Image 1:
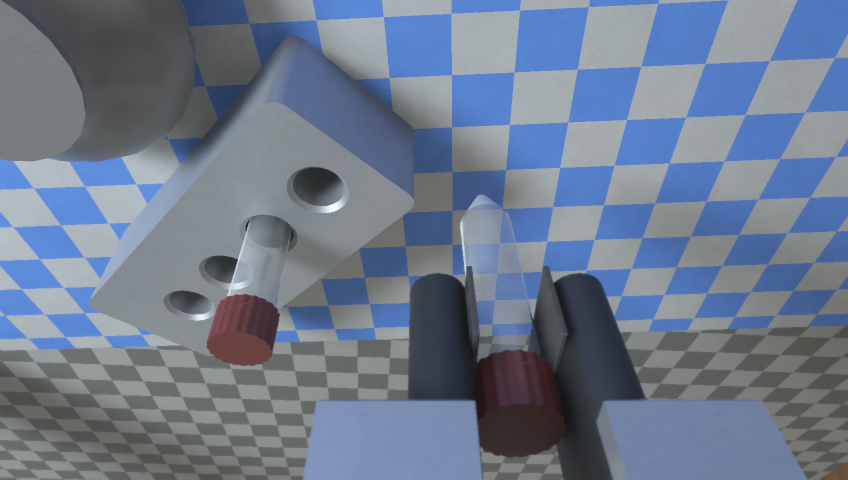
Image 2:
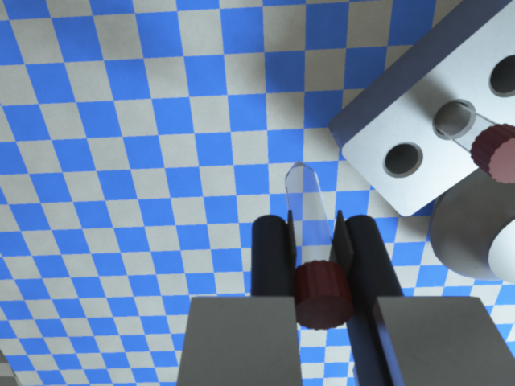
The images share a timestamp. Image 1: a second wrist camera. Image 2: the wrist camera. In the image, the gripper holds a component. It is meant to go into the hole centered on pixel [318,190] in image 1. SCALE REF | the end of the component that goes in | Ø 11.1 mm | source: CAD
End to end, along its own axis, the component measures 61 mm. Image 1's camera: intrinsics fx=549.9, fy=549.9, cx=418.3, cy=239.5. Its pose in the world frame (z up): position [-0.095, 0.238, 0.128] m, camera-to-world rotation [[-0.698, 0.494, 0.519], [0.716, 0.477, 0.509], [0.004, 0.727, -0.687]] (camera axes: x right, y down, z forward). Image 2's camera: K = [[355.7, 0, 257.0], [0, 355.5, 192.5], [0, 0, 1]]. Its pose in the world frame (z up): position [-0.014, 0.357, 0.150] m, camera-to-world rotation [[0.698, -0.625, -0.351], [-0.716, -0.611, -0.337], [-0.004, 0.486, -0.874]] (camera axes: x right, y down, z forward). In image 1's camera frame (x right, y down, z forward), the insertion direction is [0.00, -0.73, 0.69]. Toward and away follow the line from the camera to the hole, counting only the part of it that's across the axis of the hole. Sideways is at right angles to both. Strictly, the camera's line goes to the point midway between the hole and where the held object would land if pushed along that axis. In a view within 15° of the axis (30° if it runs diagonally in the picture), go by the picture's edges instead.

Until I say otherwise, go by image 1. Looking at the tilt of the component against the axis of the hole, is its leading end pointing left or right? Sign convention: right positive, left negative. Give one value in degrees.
1

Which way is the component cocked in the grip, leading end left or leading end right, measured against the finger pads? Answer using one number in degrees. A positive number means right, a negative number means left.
0

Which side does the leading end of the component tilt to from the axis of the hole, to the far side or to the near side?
Far side
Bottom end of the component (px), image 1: (481, 199)
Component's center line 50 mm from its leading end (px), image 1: (508, 369)
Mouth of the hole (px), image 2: (402, 160)
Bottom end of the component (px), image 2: (298, 163)
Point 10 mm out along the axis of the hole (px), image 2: (413, 172)
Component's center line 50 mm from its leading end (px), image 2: (316, 273)
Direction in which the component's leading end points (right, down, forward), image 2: [0.00, -0.61, 0.79]
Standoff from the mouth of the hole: 3 mm
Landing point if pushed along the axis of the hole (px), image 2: (297, 160)
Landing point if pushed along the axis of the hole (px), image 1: (480, 190)

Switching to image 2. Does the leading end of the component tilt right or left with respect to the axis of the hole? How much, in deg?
Right, 4 degrees
